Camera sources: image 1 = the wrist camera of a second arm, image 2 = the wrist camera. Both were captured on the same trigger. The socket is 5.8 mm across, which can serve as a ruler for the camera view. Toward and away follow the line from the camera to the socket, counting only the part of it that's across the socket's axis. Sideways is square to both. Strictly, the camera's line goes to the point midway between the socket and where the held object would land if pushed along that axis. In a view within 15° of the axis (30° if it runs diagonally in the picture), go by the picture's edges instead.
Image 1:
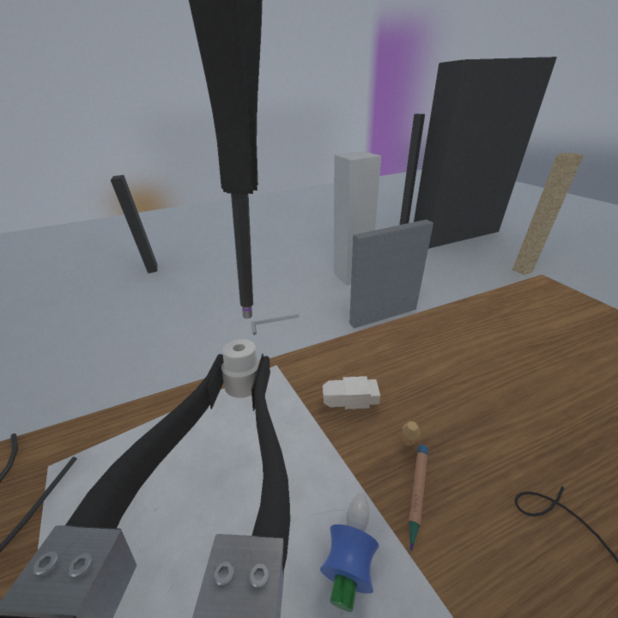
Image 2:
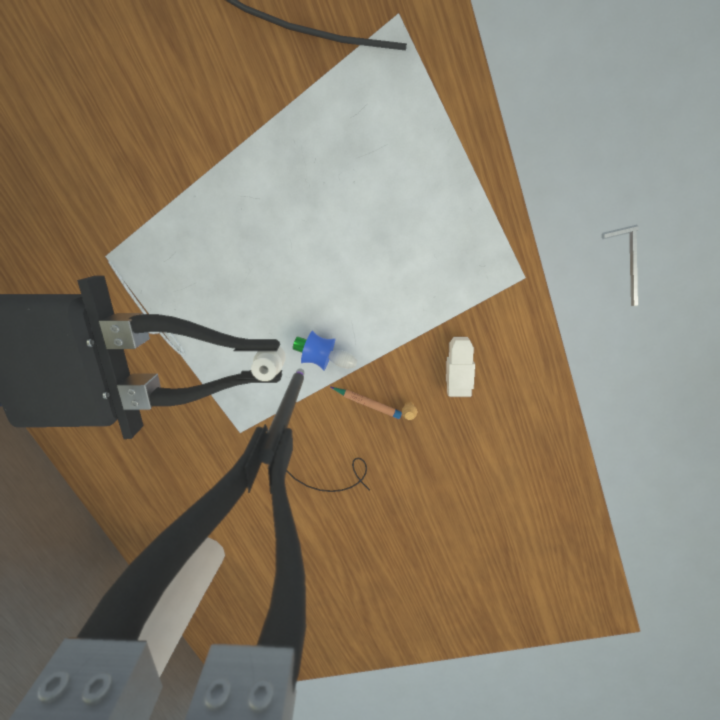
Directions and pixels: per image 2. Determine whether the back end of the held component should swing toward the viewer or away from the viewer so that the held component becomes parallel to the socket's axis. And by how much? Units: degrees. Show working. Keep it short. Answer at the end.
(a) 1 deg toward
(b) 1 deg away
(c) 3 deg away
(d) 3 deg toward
Tip at x=300, y=371
50 mm back along its center line: x=281, y=419
If it were straight, that would be at x=285, y=416
The difference has a component of 4.1 px away from the viewer
At about 1.88 px/mm, that's 4.1 / 1.88 = 2.2 mm
Its back end leans asin(2.2 / 50) = 3° that way, so its tip points toward the viewer
So: d
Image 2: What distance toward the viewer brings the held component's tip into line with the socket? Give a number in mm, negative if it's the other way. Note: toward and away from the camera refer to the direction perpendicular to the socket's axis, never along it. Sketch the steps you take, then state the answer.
Image 2: tip at x=300, y=371, socket at x=263, y=369
Image 1: tip at x=247, y=316, socket at x=239, y=347
Let g be the gap along the axis, d the offset away from image 2's camera, and s the offset to the right in image 2
s ≈ 19.9 mm
In image 2 it looks -9.1 mm out along the axis: 0.46 g + 0.88 d - 0.09 s = -9.1
In image 1 it looks 15.5 mm out along the axis: 0.82 g - 0.39 d + 0.41 s = 15.5
Solving: g = 4.0 mm, d = -10.4 mm
So: -10.4
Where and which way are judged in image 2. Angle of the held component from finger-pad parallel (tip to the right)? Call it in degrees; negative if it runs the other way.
0
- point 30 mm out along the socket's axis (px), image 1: x=232, y=288
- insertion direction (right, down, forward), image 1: [-0.02, 0.88, 0.47]
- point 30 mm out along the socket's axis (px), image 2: x=250, y=393
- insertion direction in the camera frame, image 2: [-0.02, -0.38, 0.93]
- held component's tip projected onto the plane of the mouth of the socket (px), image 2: x=301, y=369
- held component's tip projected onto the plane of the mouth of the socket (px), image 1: x=248, y=322
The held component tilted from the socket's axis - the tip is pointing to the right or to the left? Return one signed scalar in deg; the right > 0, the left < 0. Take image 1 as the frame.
-1
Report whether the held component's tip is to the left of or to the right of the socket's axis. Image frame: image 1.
right
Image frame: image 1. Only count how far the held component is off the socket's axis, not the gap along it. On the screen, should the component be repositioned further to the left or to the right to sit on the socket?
It should be repositioned further to the left.
